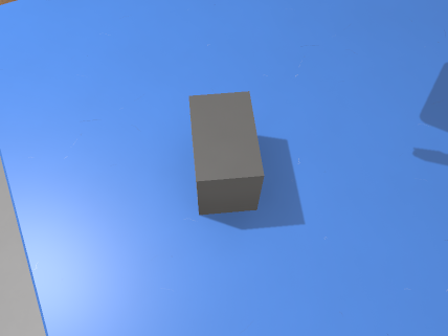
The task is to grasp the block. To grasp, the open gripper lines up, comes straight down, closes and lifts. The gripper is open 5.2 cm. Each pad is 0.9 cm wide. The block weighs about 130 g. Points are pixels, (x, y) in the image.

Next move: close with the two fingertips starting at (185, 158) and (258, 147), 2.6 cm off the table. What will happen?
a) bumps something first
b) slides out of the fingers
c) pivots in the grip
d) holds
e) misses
d
